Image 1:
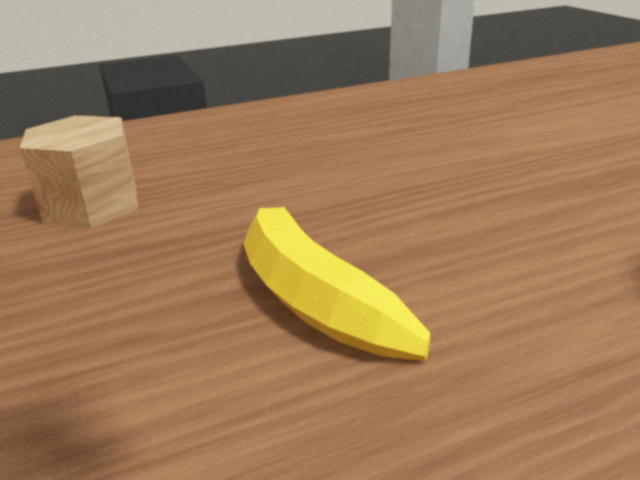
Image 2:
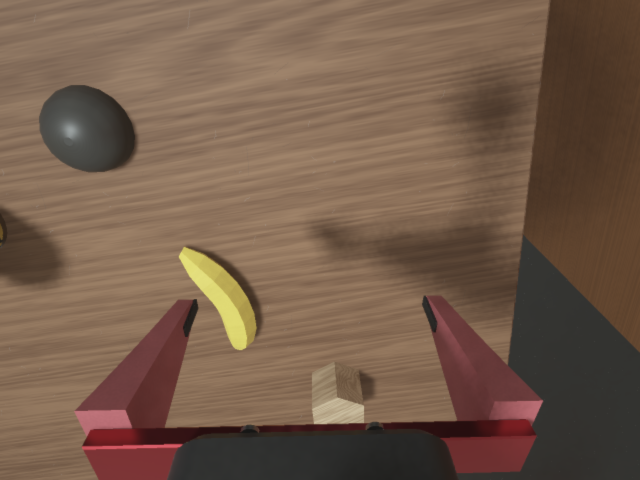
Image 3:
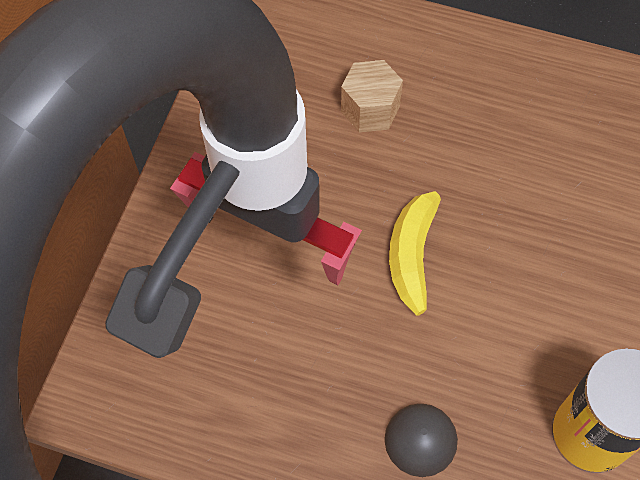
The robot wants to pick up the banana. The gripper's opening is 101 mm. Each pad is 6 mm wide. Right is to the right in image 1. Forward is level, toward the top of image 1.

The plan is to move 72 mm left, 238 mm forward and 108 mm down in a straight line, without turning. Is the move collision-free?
Yes
